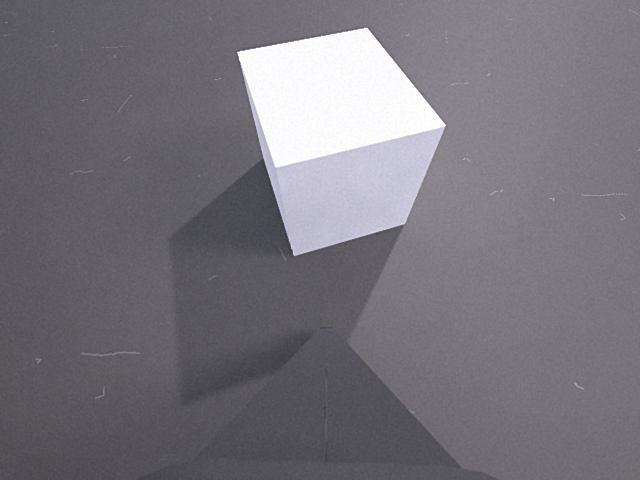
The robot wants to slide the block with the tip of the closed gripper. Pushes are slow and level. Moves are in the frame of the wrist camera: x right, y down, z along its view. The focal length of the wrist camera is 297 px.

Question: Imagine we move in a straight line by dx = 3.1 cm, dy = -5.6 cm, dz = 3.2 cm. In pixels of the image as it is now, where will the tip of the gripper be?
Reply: [382, 211]

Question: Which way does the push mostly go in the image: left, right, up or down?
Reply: up

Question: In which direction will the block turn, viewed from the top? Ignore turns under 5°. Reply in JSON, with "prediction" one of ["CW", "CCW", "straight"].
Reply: {"prediction": "CCW"}

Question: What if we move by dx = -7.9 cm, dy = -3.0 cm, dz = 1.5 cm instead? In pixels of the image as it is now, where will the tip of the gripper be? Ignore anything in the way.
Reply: [164, 261]

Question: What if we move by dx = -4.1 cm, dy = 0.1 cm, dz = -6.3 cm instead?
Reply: [151, 422]
